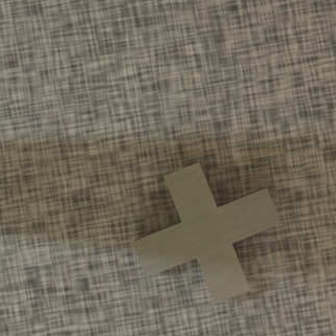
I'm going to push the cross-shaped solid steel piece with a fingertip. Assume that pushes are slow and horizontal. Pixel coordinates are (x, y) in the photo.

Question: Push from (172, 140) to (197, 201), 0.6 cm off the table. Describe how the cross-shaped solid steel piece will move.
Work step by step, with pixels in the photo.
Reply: In the photo, it goes mostly down.
The center of mass is at (206, 231).
The push's line passes through the center of mass.
Pushing down, through the center of mass, slides it with almost no turn.
Answer: It slides along with almost no turn.
